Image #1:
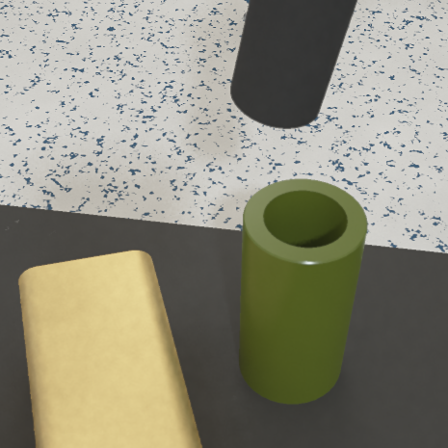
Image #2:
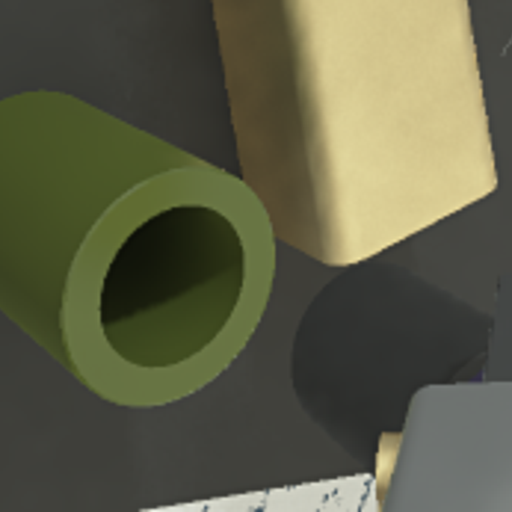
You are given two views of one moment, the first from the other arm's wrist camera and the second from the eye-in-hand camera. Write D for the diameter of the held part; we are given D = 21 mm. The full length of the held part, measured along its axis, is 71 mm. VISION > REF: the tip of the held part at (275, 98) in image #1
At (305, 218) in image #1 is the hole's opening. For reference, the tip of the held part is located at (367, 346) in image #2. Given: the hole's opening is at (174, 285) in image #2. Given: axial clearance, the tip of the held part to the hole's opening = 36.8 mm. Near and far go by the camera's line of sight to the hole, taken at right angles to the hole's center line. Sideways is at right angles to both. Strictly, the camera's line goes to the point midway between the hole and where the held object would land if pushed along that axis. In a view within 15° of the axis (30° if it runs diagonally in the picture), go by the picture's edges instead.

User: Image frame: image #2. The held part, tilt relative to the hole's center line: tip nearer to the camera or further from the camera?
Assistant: further

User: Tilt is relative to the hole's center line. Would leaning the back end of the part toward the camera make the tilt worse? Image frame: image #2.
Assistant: Yes

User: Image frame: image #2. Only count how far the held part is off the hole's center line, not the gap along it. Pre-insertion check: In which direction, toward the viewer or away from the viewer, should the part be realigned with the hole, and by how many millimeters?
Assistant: Toward the viewer, 8 mm

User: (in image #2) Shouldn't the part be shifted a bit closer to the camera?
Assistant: Yes

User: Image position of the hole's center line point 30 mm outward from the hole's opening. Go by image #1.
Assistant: (315, 123)

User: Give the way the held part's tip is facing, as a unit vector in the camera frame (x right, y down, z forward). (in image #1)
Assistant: [-0.22, 0.60, 0.76]

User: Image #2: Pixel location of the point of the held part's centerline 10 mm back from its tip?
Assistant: (397, 368)

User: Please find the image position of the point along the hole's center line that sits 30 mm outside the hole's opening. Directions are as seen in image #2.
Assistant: (273, 351)

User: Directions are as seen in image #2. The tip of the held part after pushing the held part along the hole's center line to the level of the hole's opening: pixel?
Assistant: (237, 268)

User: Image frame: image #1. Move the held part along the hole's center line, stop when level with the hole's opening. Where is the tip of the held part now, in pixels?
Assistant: (267, 218)

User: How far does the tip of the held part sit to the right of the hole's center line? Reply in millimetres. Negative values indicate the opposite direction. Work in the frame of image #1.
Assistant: -10

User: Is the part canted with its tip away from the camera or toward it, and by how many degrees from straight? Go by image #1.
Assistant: Tip away from the camera, 3°
